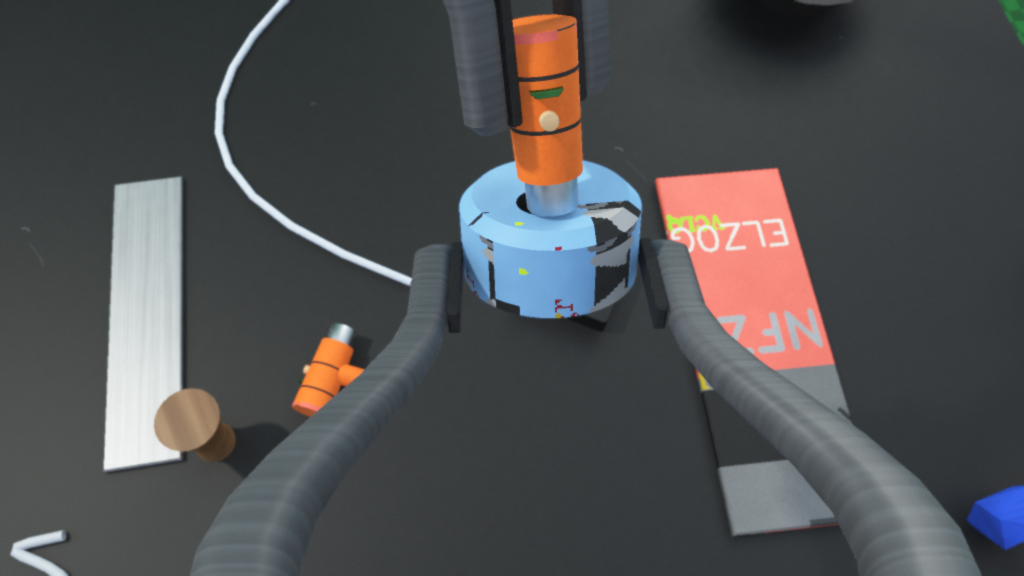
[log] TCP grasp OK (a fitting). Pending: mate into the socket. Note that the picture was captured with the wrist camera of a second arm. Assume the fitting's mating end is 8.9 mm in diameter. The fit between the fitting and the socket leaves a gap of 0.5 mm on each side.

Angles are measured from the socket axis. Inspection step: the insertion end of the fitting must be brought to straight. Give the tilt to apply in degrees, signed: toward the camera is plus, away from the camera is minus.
-5°
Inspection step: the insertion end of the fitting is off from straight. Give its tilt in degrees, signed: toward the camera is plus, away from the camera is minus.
5°
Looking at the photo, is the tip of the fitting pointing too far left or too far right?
It's pointing too far right.
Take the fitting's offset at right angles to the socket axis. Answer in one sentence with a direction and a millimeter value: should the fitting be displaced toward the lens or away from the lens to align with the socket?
It should be displaced 2.8 mm away from the lens.
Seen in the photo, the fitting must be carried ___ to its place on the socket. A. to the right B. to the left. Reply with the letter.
B
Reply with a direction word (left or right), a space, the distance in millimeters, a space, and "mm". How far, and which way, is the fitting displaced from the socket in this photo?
right 1.6 mm
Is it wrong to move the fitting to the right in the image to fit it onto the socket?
Yes
